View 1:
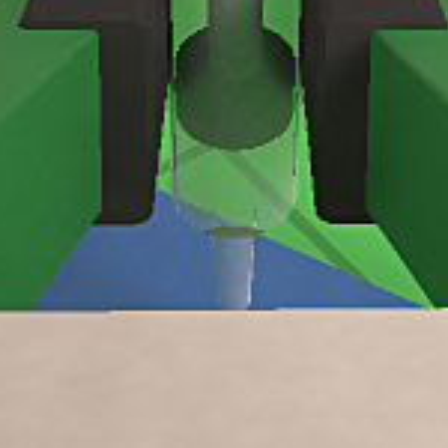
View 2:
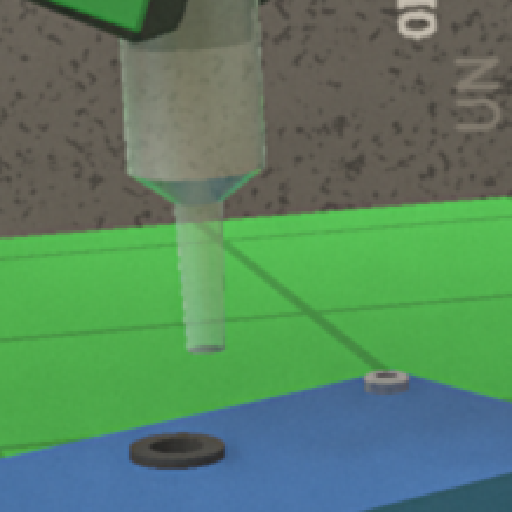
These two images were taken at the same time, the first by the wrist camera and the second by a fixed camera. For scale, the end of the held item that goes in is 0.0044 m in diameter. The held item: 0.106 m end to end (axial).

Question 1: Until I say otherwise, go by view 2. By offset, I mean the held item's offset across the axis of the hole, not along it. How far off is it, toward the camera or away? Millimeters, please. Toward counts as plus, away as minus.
+5.4 mm
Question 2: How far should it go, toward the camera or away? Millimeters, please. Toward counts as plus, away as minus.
-5.4 mm
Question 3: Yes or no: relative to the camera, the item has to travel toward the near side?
No
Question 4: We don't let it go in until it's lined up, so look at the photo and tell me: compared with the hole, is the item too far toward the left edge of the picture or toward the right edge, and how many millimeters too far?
Toward the right edge, 3.1 mm
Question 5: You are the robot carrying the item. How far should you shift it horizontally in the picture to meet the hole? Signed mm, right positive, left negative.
-3.1 mm
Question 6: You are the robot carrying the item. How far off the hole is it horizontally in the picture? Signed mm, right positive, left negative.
+3.1 mm
